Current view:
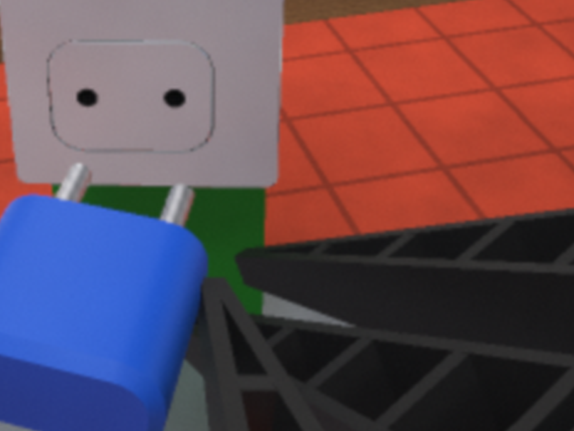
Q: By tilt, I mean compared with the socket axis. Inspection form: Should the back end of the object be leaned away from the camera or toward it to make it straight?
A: The back end should be leaned 2° toward the camera.
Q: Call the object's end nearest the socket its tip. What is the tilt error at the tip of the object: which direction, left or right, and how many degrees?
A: Right, 11°
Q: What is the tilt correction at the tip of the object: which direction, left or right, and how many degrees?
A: Left, 11°
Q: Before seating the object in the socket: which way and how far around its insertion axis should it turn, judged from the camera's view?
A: counterclockwise 4°
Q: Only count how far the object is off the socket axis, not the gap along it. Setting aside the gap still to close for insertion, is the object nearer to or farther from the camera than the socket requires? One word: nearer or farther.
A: nearer
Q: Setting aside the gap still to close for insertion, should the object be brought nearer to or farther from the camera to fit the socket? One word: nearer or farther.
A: farther
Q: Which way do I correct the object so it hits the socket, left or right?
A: left
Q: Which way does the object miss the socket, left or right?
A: right
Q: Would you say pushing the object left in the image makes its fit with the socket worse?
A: No
